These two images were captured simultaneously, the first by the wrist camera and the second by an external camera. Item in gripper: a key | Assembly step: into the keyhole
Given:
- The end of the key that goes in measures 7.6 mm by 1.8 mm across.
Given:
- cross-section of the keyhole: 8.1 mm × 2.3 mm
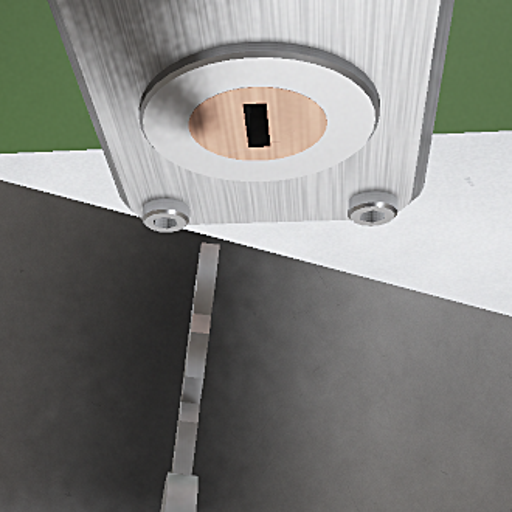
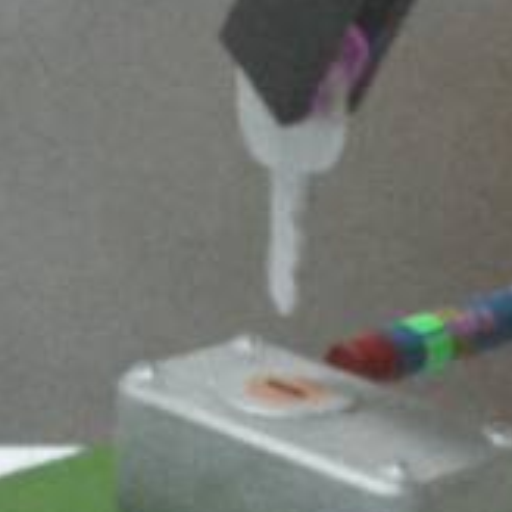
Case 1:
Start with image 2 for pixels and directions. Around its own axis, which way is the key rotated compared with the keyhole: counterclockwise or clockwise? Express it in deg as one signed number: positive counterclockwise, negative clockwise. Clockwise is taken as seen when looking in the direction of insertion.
-10
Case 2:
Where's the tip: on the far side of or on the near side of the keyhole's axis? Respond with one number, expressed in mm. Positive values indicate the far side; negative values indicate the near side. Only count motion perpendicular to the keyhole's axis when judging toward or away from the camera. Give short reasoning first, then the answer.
Image 2: tip at (288, 313), keyhole at (286, 388)
Image 1: tip at (209, 247), keyhole at (257, 125)
Let g be the gap along the axis, d the offset away from image 2's camera, and s the offset to the right in image 2
s ≈ 0.0 mm
In image 2 it looks 12.2 mm out along the axis: 0.94 g + 0.34 d = 12.2
In image 1 it looks -4.2 mm across the axis (right is positive): -0.68 d - 0.73 s = -4.2
Solving: g = 10.7 mm, d = 6.2 mm
So: 6.2
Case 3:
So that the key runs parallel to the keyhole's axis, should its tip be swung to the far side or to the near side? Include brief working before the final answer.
Tip at (288, 313)
30 mm back along its center line: (290, 132)
If it were straight, that would be at (294, 137)
The difference has a component of 6.3 px to the far side
At about 1.63 px/mm, that's 6.3 / 1.63 = 3.9 mm
Its rear end leans asin(3.9 / 30) = 7° that way, so its tip points to the near side
So: far side
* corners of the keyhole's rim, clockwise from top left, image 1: (242, 103), (266, 102), (270, 146), (248, 147)
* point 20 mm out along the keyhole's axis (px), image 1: (247, 317)
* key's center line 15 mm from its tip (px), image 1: (191, 392)
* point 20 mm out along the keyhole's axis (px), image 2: (290, 271)
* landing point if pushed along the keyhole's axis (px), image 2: (286, 376)
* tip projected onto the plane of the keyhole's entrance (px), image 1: (215, 148)
